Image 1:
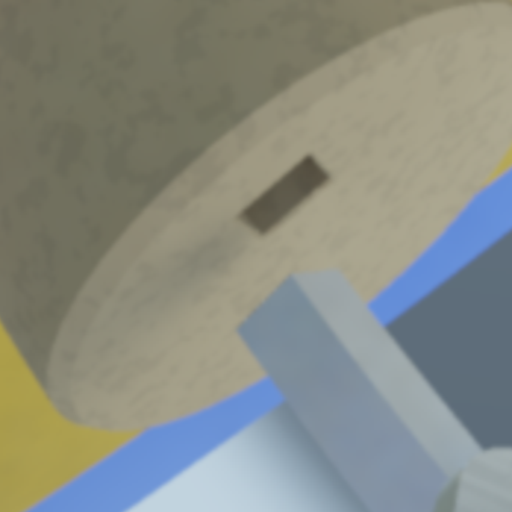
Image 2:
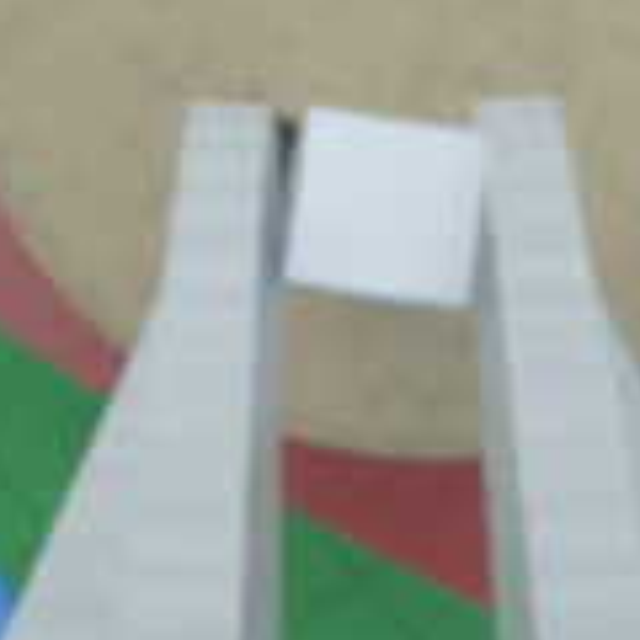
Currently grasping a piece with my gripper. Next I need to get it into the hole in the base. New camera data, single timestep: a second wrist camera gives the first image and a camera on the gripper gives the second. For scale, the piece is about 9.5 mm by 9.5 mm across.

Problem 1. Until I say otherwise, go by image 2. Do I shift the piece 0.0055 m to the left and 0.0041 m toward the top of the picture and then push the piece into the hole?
No. Tilt the piece's back end 3° to the left, pivoting on its leading end. Roll it 22° clockwise, as seen from its back end. Then make that move, and guide it straight in.
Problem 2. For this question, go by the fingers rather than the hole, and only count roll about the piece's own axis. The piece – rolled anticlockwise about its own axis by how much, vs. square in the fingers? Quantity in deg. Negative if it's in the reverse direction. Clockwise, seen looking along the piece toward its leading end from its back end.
-10
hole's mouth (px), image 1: (285, 198)
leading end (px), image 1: (286, 297)
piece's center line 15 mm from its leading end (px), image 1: (370, 409)
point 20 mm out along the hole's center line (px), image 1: (401, 334)
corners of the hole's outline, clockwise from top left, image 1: (235, 218), (309, 154), (332, 180), (264, 238)
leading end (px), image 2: (345, 233)
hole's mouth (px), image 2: (275, 186)
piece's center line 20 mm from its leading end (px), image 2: (362, 223)
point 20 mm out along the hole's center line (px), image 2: (265, 161)
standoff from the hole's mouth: 0.0090 m
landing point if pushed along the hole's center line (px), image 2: (345, 240)
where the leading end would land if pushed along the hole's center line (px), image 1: (237, 236)
